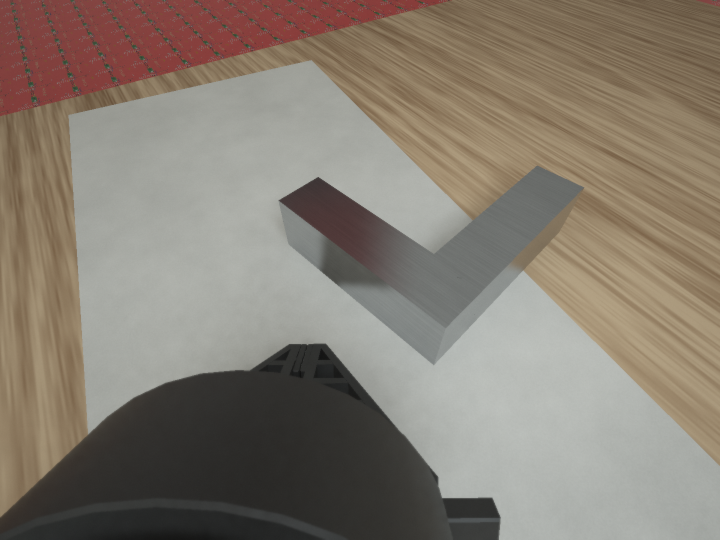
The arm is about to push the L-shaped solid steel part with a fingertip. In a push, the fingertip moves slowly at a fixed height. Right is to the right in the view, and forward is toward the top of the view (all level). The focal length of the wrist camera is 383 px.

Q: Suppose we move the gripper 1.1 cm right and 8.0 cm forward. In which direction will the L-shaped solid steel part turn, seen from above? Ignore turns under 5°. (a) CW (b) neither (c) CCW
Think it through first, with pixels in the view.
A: The push goes from (308, 359) to (341, 221).
In the view, it goes mostly up.
The center of mass is at (434, 252).
The push's line passes left of the center of mass.
Pushing up, left of the center of mass, turns it clockwise.
Answer: a
